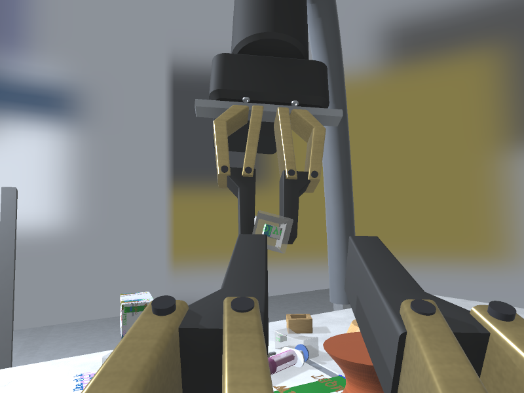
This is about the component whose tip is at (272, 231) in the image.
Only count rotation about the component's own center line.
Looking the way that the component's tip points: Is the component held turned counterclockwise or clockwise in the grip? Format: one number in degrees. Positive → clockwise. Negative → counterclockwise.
-12
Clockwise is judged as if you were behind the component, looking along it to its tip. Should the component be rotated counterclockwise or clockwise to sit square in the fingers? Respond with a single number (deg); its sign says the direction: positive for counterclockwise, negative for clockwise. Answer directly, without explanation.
-12
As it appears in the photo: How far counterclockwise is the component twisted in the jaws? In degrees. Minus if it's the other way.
-12
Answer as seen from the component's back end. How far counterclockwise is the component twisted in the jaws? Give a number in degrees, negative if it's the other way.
12
